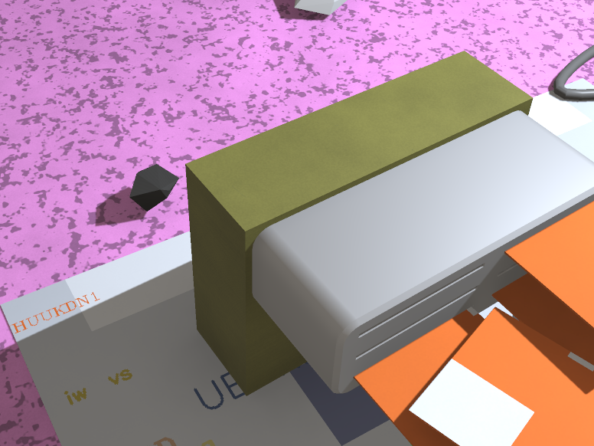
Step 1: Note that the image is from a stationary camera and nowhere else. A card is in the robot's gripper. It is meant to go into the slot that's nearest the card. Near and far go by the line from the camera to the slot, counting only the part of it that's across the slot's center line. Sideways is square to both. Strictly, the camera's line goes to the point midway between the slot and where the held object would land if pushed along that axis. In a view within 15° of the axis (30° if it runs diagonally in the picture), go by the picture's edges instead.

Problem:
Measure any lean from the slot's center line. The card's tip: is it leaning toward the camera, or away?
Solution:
toward
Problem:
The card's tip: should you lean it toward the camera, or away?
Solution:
away
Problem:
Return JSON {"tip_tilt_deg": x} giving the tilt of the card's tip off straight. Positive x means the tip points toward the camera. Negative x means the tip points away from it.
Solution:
{"tip_tilt_deg": 9}
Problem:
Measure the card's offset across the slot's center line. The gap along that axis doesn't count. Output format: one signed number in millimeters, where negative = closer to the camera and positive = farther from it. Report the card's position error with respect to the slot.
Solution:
2
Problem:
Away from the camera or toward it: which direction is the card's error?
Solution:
Away from the camera.
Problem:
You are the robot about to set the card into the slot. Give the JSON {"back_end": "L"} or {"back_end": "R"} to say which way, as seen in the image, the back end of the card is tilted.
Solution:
{"back_end": "R"}
